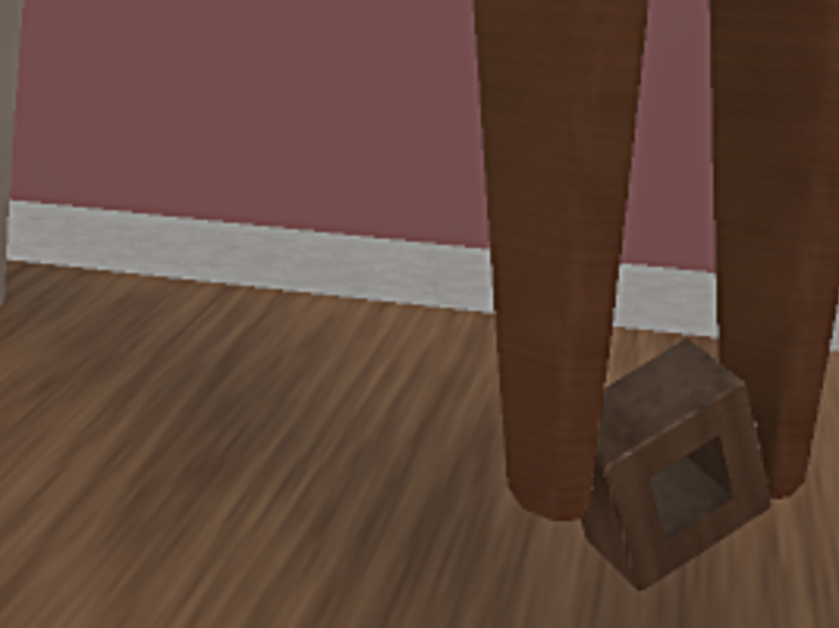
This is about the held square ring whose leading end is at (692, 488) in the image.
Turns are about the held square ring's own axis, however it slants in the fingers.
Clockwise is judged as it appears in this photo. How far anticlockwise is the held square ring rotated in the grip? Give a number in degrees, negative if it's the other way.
30
